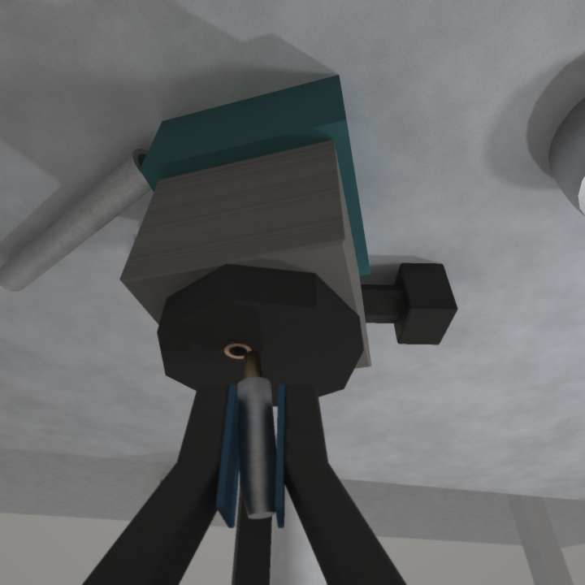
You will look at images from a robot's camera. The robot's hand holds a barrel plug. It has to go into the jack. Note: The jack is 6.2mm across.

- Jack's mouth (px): (238, 351)
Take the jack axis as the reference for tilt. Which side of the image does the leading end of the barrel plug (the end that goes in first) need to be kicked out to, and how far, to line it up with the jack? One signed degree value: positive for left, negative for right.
-7°
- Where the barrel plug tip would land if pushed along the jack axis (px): (252, 344)
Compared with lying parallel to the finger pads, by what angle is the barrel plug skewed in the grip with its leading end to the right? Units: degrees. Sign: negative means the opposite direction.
-7
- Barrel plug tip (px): (252, 353)
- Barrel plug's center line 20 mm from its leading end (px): (255, 414)
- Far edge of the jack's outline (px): (237, 356)
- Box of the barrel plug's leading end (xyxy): [245, 350, 258, 356]
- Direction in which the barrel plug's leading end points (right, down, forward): [-0.11, -0.76, 0.64]
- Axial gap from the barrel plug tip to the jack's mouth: 3.2 mm
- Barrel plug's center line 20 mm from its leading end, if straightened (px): (246, 414)
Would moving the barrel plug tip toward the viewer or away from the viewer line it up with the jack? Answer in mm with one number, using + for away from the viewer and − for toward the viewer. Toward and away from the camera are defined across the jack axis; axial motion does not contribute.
+4.5
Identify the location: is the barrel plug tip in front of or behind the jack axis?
In front
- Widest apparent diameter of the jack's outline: 19 px
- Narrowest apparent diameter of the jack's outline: 10 px
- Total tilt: 7°
